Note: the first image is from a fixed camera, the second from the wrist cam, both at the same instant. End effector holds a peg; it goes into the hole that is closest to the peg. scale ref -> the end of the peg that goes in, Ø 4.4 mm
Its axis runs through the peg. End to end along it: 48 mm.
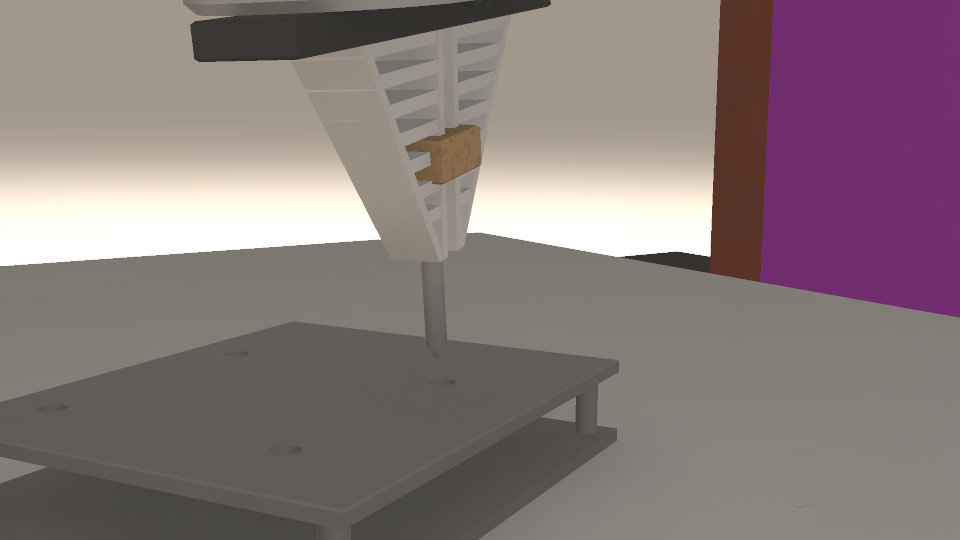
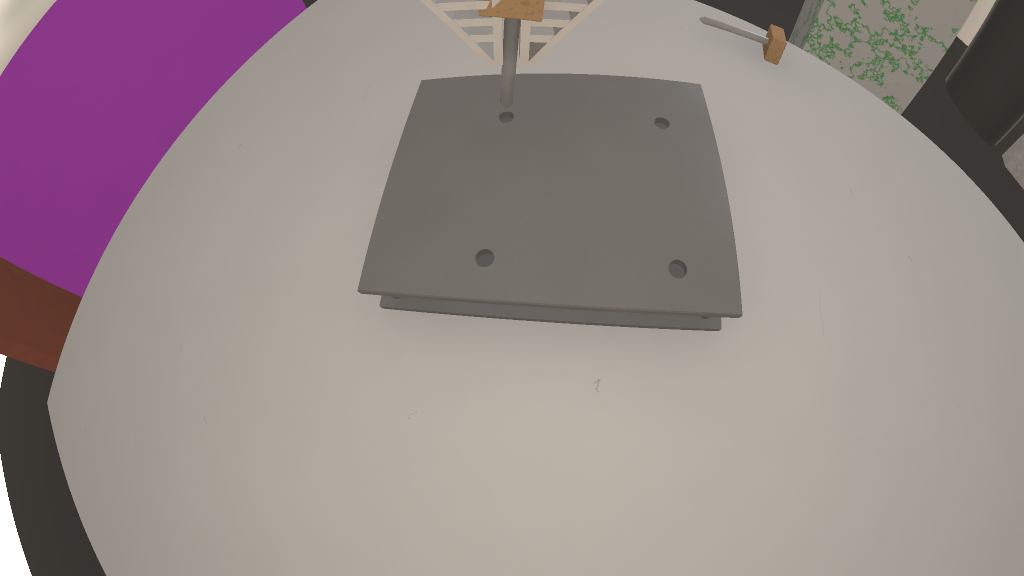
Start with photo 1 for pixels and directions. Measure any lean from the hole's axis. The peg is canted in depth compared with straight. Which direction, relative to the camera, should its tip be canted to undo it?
Toward the camera
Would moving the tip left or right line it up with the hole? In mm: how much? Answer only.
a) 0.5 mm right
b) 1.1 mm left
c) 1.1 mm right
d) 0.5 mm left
c
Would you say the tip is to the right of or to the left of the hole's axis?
left
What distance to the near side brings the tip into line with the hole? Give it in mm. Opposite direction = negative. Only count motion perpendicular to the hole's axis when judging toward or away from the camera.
-0.4
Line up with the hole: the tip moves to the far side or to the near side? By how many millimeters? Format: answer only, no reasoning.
far side, 0.4 mm
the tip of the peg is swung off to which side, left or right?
right
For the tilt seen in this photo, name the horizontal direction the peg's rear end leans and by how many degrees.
Left, 3°
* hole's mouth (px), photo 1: (442, 382)
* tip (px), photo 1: (437, 356)
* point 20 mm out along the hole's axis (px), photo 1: (442, 288)
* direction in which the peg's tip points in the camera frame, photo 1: [0.04, 0.95, 0.32]
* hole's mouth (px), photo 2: (506, 116)
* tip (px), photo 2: (506, 107)
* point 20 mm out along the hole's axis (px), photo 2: (497, 74)
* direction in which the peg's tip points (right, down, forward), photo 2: [-0.05, 0.37, 0.93]
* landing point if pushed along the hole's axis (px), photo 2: (508, 118)
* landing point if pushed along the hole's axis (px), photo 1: (437, 382)
